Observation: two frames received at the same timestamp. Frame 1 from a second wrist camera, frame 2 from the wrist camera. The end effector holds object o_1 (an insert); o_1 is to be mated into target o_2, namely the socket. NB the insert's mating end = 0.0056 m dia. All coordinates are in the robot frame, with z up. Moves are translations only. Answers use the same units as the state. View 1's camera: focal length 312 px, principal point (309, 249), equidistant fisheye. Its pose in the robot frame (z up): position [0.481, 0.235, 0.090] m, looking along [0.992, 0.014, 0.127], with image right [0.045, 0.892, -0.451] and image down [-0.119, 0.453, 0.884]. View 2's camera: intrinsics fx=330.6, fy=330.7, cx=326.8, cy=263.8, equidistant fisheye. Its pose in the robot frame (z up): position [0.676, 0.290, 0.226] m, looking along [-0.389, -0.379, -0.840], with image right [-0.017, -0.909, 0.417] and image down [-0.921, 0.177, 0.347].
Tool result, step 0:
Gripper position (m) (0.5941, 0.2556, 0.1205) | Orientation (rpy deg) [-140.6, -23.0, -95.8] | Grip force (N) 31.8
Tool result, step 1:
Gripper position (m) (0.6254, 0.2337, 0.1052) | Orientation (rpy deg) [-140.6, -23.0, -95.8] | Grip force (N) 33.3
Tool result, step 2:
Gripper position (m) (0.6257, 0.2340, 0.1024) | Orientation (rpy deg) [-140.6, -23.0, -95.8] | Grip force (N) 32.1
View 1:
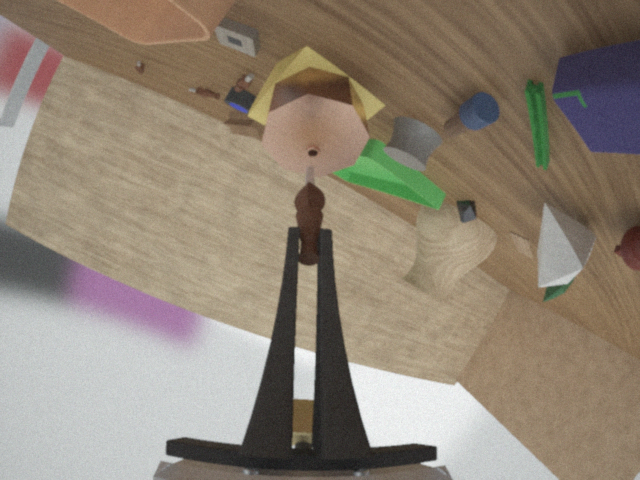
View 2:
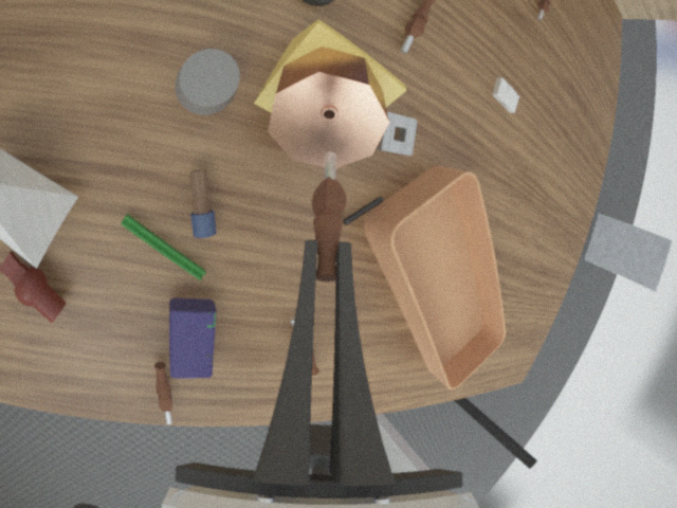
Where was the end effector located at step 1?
(0.6254, 0.2337, 0.1052)
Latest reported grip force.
32.1 N
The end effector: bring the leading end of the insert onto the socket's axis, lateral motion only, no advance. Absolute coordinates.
(0.6330, 0.2372, 0.1069)
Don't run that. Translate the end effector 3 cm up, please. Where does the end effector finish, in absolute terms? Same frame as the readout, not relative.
(0.6257, 0.2340, 0.1324)
